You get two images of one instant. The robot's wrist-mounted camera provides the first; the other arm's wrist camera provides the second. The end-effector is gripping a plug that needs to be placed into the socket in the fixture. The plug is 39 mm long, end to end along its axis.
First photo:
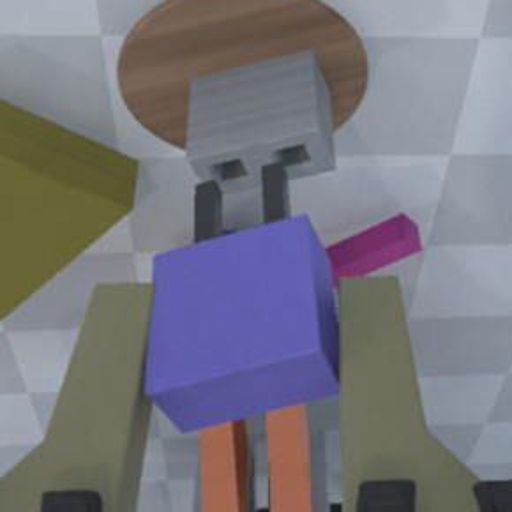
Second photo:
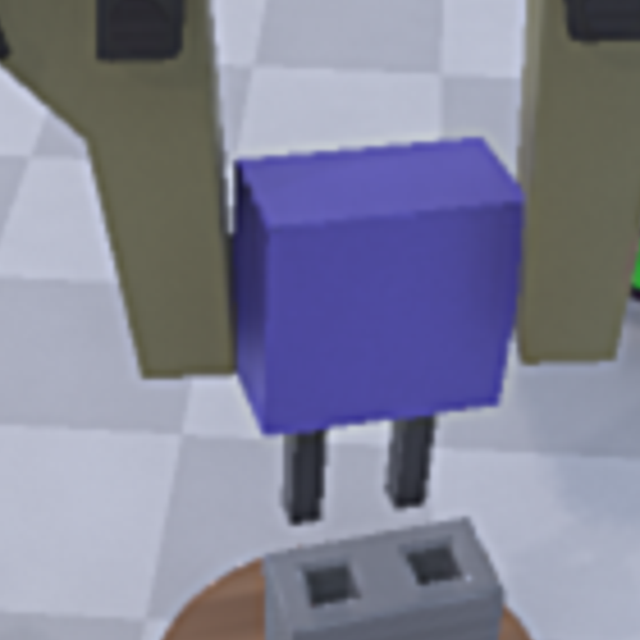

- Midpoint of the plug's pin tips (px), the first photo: (241, 179)
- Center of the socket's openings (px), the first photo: (262, 165)
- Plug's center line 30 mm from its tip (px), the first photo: (246, 335)
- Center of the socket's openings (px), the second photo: (383, 570)
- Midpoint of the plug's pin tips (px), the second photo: (353, 505)
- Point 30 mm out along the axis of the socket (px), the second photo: (397, 354)
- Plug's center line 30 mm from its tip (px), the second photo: (374, 266)
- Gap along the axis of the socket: 6.0 mm
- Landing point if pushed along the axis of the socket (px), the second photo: (352, 544)
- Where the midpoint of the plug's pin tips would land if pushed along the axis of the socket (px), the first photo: (241, 152)
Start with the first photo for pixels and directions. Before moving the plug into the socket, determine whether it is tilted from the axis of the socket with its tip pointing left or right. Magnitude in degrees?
Left, 2 degrees
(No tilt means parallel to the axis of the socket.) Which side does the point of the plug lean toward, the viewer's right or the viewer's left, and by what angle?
The viewer's left, 2°
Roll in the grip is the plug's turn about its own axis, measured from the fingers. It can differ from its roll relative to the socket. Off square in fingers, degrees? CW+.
-15°
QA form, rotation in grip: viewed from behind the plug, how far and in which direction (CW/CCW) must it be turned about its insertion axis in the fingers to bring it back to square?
15° CW
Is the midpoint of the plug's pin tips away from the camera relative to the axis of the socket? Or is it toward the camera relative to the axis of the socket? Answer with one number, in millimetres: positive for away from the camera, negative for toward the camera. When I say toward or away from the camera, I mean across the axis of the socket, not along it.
-4.0
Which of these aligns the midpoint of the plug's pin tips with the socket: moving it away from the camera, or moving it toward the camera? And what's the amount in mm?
Away, 4.0 mm
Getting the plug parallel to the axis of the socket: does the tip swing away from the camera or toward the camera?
Toward
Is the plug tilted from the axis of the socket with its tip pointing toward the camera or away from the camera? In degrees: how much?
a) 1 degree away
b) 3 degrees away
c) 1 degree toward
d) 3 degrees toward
b
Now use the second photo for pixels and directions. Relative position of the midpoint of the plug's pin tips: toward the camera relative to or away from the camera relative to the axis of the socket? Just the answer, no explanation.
Away
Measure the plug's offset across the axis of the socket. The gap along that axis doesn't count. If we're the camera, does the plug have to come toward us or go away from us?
toward us
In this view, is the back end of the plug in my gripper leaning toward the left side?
No
